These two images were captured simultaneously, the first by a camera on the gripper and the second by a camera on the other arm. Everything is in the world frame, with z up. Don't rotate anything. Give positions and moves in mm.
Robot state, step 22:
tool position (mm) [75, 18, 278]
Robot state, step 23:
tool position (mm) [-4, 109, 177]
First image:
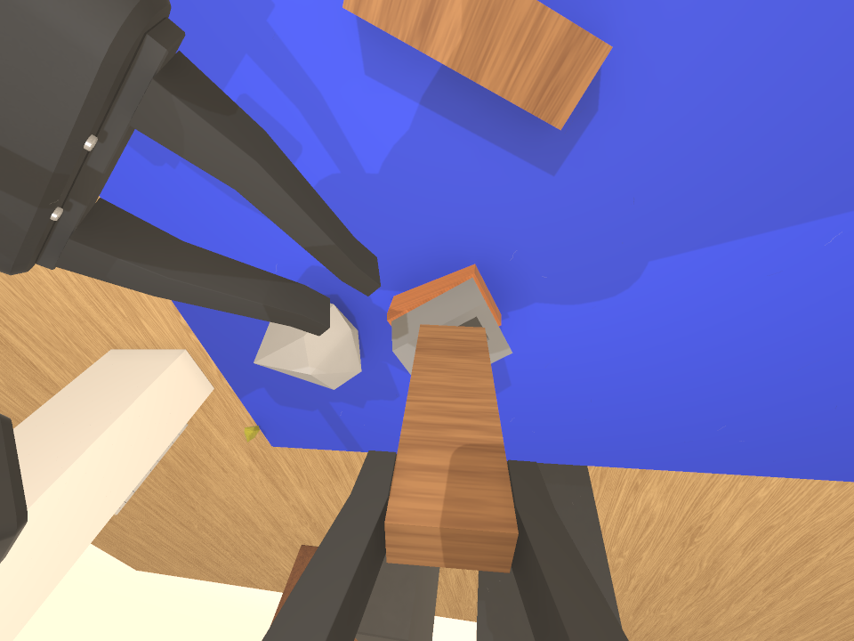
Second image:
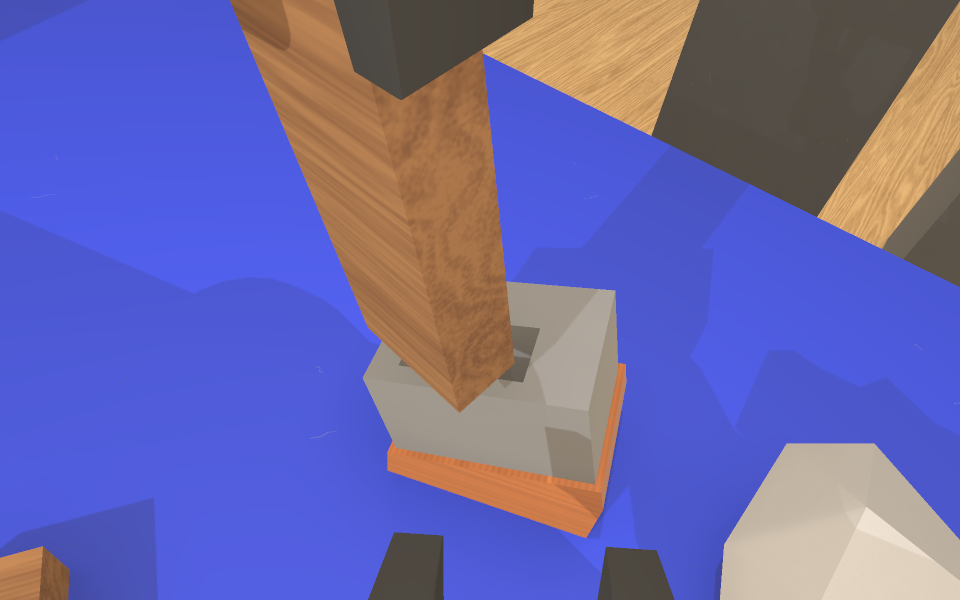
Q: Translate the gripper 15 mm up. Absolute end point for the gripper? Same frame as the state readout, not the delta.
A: [-4, 109, 192]
